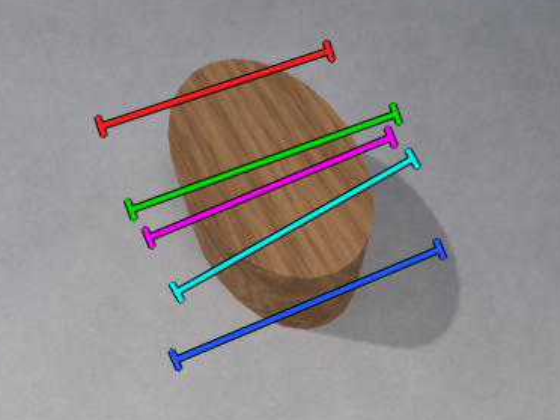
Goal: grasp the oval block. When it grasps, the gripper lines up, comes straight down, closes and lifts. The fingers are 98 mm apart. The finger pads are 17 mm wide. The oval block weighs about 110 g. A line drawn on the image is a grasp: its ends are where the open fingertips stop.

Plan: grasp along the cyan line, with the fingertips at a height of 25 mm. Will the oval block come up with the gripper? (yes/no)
yes
